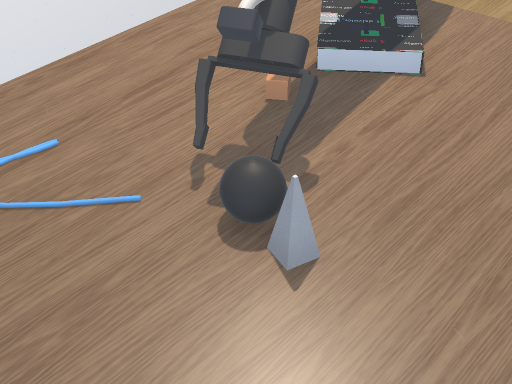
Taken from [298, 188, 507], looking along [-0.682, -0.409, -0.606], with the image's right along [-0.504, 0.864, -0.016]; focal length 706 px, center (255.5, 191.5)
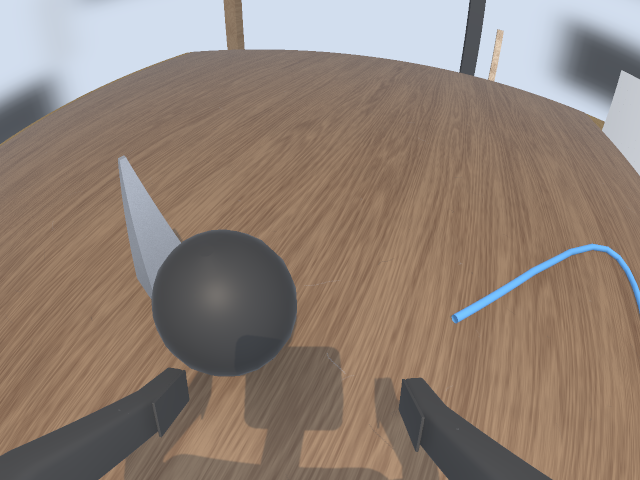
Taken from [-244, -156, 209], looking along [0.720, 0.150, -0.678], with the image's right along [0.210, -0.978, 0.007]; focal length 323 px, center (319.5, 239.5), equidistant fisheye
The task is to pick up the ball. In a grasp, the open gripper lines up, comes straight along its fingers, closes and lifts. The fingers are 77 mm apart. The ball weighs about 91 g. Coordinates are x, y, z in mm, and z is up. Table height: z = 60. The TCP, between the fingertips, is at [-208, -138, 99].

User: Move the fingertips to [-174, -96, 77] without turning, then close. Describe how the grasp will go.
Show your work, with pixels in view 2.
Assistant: Open fingertips: [159, 319] and [307, 329]
Their height above the table: 17 mm
Way in: clear.
The fingers overlap it by 41 mm from their tips.
Width at the pads: 63 mm
Once gripped, the pads press on it about 15° from head-on.
Weight: about 91 g
Center of mass: [224, 303]
The pads can hold that.
Answer: It's held firmly, and lifts cleanly.

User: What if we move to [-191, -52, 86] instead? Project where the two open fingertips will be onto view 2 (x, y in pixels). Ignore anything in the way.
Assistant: [78, 312] and [203, 329]

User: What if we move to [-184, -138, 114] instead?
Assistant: [200, 313] and [413, 319]

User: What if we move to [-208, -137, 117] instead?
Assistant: [165, 362] and [407, 373]

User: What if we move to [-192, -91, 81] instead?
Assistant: [132, 341] and [286, 356]

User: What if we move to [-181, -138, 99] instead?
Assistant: [213, 328] and [405, 333]

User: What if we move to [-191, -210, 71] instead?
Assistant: [377, 410] and [526, 392]

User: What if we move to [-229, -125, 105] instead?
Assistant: [128, 417] and [355, 442]
